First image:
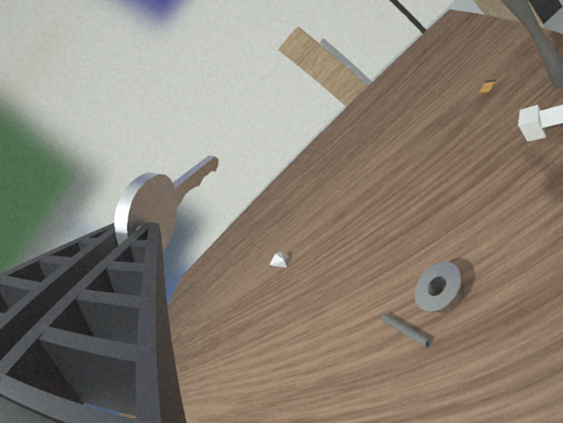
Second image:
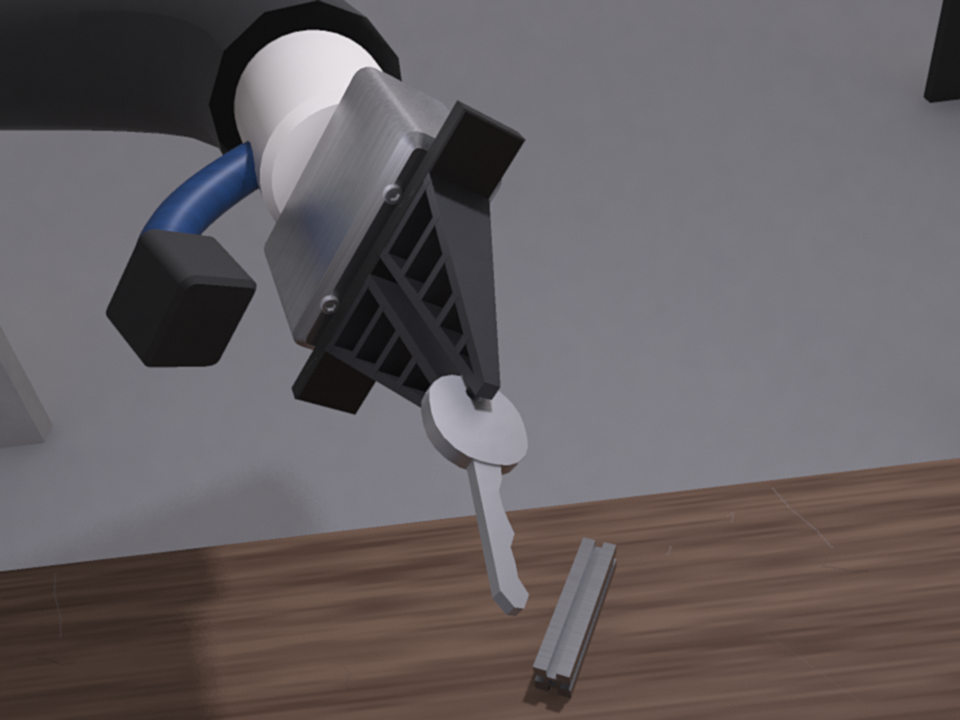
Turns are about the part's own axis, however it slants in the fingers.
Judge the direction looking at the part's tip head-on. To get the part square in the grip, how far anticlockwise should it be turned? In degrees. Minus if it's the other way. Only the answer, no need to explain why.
-5

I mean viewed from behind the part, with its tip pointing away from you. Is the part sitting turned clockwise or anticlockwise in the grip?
Clockwise
